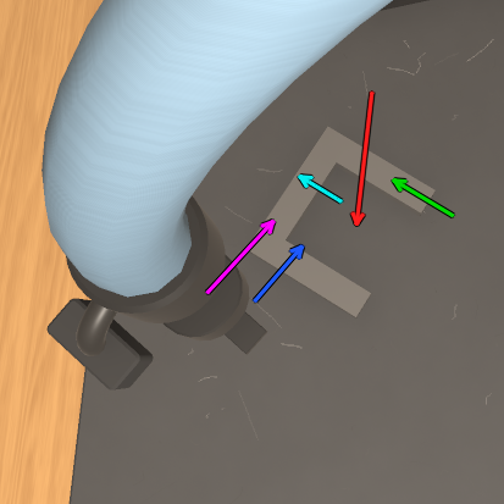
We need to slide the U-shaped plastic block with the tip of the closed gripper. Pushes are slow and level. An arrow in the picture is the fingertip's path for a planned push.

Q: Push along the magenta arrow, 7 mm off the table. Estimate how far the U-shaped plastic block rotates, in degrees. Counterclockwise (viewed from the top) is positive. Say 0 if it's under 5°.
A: -10
